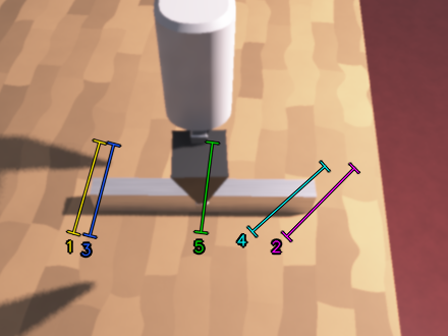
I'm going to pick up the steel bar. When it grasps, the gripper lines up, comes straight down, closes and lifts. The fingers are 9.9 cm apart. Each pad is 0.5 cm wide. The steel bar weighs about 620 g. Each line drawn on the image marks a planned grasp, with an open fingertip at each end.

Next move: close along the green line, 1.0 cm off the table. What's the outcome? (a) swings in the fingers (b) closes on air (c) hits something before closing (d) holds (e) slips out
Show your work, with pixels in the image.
Open fingertips: (201, 232) and (212, 142)
Way in: clear.
The fingers overlap it by 1.4 cm from their tips.
Width at the pads: 1.7 cm
Once gripped, the pads press on it head-on.
Weight: about 620 g
Center of mass: (203, 195), 0.1 cm horizontally from the middle of where it's gripped
The pads can hold that.
Answer: d
